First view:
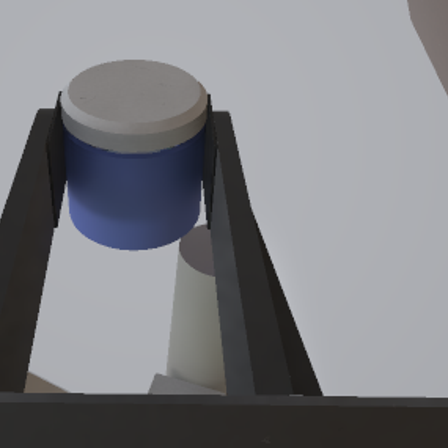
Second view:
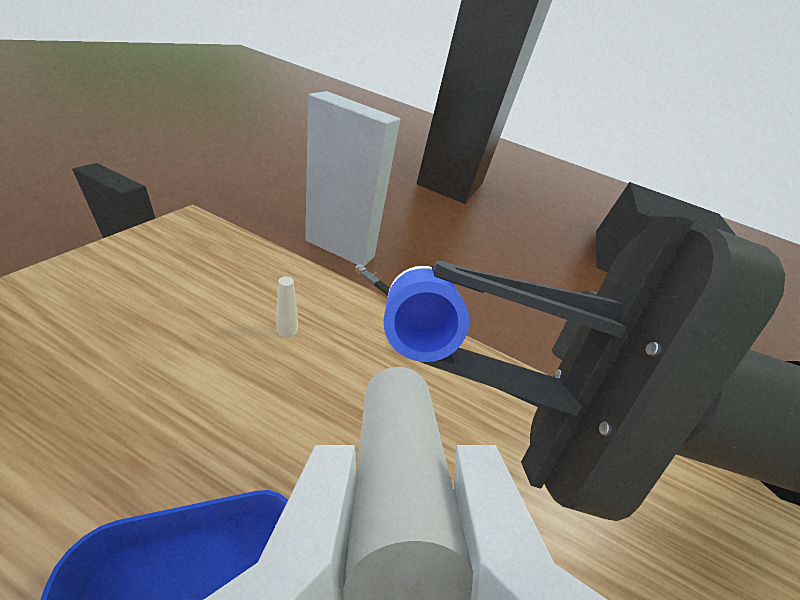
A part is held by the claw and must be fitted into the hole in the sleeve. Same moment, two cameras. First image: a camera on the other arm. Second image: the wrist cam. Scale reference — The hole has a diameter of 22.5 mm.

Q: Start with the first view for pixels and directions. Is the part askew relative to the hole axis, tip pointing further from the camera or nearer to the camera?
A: Further
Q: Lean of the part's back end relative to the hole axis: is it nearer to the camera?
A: Yes
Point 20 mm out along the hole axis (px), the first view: (135, 268)
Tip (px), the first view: (220, 249)
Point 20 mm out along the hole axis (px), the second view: (430, 346)
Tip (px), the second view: (397, 396)
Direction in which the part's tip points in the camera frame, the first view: [0.06, -0.86, -0.51]
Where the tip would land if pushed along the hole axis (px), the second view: (398, 371)
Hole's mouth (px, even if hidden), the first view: (134, 205)
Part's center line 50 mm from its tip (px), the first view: (200, 383)
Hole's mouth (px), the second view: (426, 323)
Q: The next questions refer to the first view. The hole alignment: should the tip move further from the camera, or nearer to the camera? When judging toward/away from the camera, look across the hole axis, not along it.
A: Nearer
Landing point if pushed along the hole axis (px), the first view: (225, 197)
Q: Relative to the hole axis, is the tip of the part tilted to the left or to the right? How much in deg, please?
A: Right, 2°
